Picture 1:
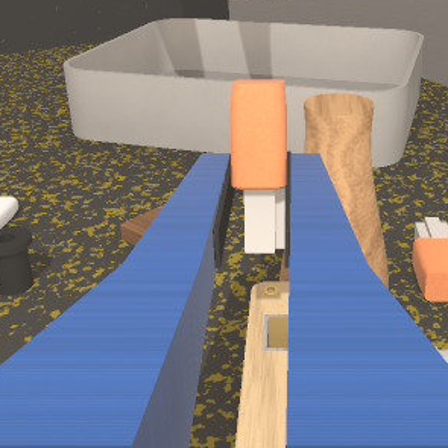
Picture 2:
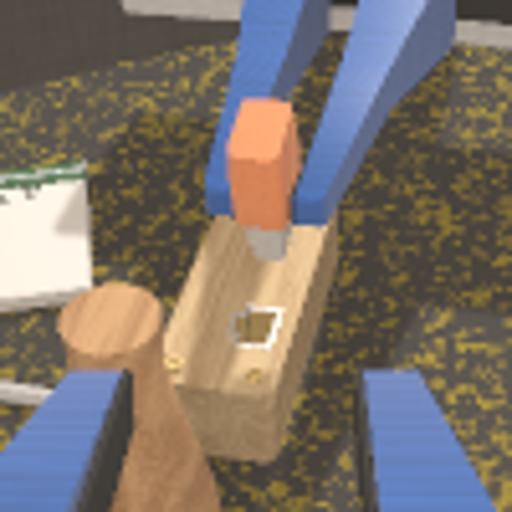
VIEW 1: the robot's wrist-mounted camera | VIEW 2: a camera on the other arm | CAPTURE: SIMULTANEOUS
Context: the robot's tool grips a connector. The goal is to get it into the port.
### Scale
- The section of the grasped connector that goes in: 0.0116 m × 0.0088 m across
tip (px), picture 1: (261, 246)
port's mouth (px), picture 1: (282, 331)
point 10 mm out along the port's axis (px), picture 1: (281, 298)
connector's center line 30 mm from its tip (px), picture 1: (259, 114)
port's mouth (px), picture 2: (257, 327)
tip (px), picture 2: (275, 240)
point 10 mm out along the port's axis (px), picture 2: (256, 296)
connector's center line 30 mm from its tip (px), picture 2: (262, 152)
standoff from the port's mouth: 25.7 mm
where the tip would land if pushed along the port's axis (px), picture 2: (278, 323)
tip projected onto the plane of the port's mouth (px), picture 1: (263, 337)

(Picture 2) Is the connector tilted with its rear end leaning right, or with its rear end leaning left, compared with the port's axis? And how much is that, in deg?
left, 3°

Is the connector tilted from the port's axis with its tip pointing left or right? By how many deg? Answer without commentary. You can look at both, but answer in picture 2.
right, 3°

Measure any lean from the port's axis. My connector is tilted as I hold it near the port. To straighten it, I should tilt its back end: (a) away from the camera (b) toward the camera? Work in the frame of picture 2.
a

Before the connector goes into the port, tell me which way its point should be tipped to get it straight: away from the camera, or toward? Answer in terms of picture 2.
Toward

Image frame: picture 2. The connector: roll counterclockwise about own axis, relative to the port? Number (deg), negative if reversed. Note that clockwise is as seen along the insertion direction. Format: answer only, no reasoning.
0

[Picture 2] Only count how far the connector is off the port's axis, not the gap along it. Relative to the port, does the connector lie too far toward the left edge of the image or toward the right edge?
It lies too far toward the right edge.

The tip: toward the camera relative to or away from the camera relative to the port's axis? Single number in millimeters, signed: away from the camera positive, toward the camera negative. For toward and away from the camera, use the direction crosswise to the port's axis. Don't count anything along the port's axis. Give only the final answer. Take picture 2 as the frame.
0.8

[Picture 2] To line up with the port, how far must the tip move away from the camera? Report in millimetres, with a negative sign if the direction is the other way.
-0.8
